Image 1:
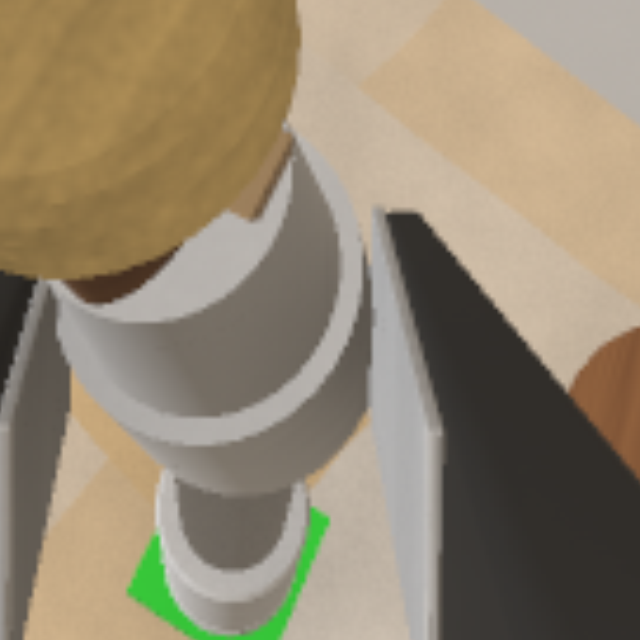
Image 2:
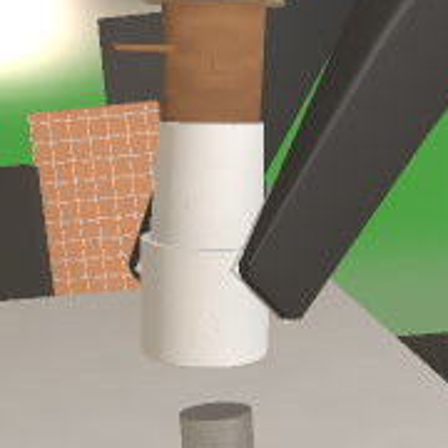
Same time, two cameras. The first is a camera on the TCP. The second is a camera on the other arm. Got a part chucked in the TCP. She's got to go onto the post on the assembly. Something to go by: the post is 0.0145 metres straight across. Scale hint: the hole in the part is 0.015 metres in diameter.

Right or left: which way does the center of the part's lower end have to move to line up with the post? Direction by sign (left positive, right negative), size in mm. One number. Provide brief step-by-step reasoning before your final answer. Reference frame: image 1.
Bottom at (244, 335), post at (239, 389)
Gap along the axis ≈ 12.8 mm
Pushed straight on, it lands at (242, 370)
Its miss has a component of 2.9 px right
Scale that way ≈ 10.35 px/mm
Offset = 2.9 / 10.35 = 0.3 mm
Answer: 0.3
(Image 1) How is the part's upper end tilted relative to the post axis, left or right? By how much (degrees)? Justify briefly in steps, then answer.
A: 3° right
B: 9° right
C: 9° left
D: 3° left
Bottom at (244, 335)
50 mm back along its center line: (125, 119)
If it were straight, that would be at (258, 114)
The difference has a component of 132.9 px left
At about 16.42 px/mm, that's 132.9 / 16.42 = 8.1 mm
Its upper end leans asin(8.1 / 50) = 9° that way, so its bottom points right
Answer: C
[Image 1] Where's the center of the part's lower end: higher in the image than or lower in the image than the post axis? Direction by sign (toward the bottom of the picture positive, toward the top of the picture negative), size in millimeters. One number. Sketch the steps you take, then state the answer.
Bottom at (244, 335), post at (239, 389)
Gap along the axis ≈ 12.8 mm
Pushed straight on, it lands at (242, 370)
Its miss has a component of 18.6 px toward the top of the picture
Scale that way ≈ 11.61 px/mm
Offset = 18.6 / 11.61 = 1.6 mm
Answer: -1.6
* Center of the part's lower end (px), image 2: (203, 349)
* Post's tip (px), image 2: (215, 411)
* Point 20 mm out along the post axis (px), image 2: (207, 311)
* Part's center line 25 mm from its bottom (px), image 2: (207, 218)
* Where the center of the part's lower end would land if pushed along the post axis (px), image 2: (208, 413)
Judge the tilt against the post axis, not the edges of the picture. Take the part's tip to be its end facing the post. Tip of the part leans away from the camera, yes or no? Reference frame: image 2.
Yes
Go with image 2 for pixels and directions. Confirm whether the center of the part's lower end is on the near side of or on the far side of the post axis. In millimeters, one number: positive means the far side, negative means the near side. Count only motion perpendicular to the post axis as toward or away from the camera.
-0.9
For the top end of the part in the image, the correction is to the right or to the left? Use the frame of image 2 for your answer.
left
